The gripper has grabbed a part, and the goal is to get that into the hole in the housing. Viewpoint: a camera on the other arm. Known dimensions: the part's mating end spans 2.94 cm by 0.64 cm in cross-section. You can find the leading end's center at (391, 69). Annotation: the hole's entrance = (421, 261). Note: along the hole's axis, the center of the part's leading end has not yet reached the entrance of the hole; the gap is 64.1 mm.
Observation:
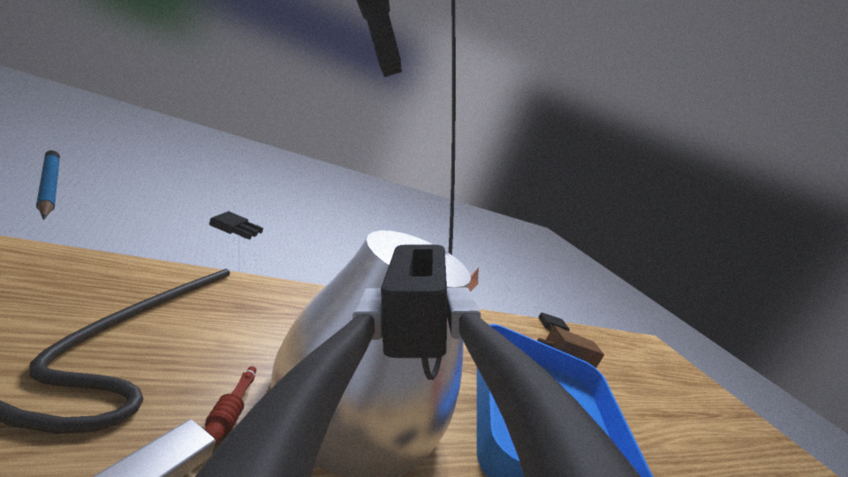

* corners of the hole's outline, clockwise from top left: (413, 249), (433, 249), (432, 276), (408, 276)
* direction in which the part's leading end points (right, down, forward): [0.26, 0.93, 0.25]
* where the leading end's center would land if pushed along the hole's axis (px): (396, 263)
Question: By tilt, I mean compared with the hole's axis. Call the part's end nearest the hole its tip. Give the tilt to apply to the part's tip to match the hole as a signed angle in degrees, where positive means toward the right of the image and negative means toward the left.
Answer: -15°
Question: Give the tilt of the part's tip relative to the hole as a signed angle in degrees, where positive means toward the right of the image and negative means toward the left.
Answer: +15°
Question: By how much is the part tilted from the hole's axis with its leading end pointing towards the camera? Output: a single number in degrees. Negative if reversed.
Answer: 1
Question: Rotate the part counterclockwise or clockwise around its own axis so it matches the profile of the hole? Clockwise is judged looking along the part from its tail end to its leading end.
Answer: clockwise
